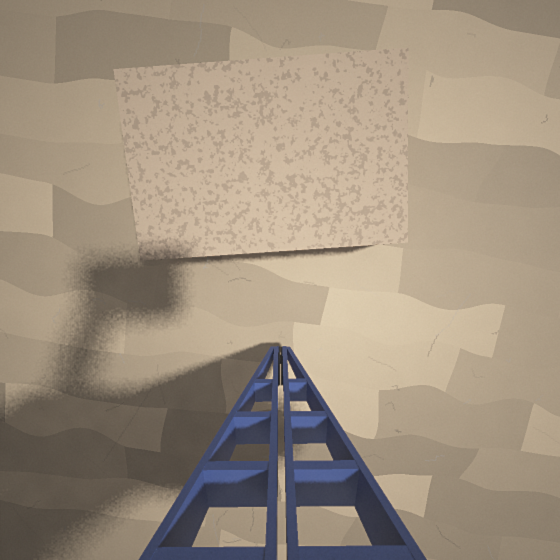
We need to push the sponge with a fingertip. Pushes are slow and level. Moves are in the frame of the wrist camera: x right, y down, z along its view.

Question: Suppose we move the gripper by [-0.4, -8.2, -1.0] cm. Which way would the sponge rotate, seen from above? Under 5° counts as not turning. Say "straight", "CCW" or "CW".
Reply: straight

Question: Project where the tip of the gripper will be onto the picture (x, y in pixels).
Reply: [271, 170]

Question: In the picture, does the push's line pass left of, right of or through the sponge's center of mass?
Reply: Through it

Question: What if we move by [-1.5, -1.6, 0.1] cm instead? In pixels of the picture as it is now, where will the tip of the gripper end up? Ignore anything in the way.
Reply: [250, 316]

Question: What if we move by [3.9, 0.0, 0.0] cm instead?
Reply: [361, 350]

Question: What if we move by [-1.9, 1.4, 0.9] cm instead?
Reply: [244, 373]
